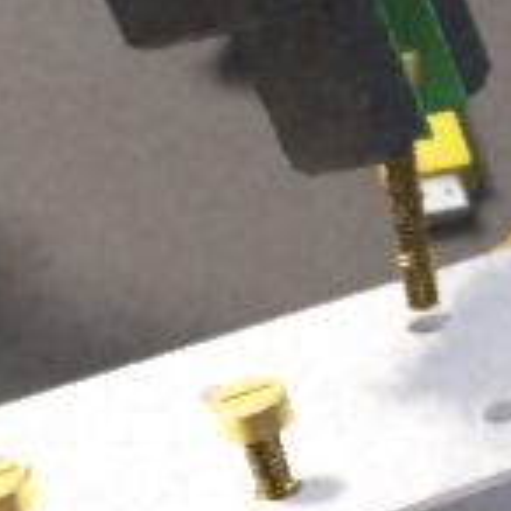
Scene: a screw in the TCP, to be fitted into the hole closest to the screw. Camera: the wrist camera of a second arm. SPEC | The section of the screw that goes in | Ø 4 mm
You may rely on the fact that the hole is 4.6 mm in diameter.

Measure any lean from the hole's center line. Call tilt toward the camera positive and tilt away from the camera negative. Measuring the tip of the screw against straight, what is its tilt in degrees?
+6°
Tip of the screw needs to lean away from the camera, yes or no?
Yes
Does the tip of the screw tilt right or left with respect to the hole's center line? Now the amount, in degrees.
Left, 4 deg
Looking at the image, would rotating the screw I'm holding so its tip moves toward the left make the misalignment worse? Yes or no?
Yes
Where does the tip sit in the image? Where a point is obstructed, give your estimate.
[423, 306]
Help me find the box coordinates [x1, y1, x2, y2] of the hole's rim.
[407, 313, 447, 333]
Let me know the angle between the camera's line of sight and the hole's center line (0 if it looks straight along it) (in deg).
64 deg
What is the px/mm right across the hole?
8.9
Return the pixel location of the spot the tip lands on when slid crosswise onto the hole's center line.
[424, 310]
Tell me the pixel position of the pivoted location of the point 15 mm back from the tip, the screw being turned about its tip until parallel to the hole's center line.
[393, 182]
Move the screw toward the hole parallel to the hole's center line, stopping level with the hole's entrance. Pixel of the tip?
[426, 319]
